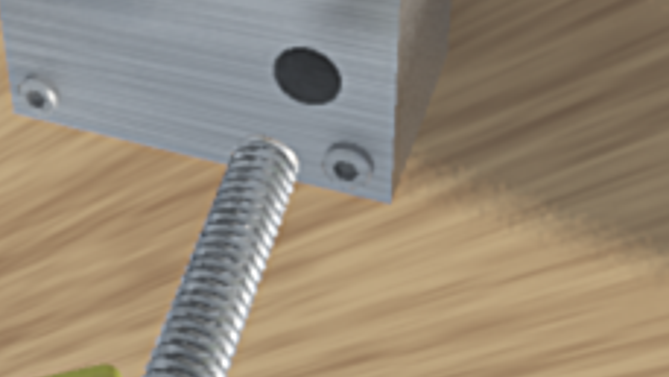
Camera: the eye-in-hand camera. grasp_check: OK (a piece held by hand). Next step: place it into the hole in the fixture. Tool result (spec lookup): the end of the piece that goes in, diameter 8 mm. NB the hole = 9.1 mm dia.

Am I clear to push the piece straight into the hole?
Not yet. Tilt the piece's tail end 6° left and 8° to the near side, pivoting on its tip. Then guide it straight in.
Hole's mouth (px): (306, 76)
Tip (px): (266, 157)
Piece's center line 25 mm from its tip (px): (201, 331)
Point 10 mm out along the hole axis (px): (283, 121)
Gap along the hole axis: 16.8 mm
